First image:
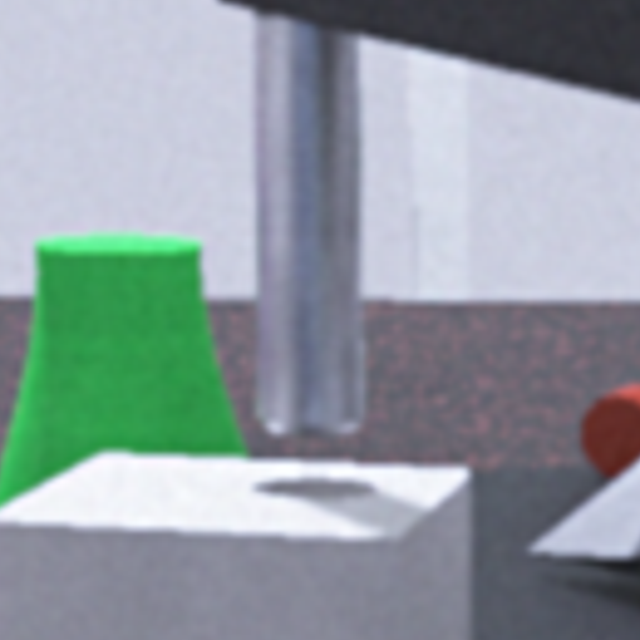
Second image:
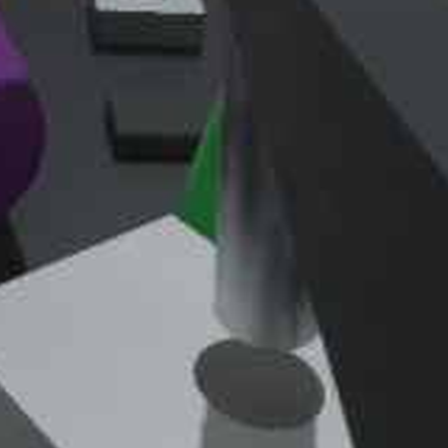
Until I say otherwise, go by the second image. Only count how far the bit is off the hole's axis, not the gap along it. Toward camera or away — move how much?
1.2 mm toward the camera.

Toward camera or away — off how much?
1.2 mm away from the camera.
